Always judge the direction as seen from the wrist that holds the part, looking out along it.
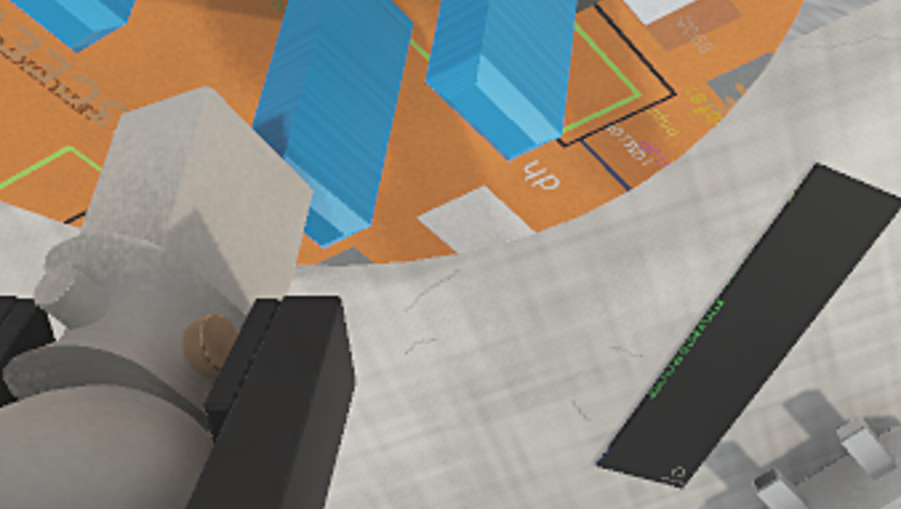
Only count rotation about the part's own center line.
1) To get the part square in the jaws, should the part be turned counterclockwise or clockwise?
clockwise
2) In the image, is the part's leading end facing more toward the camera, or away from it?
away
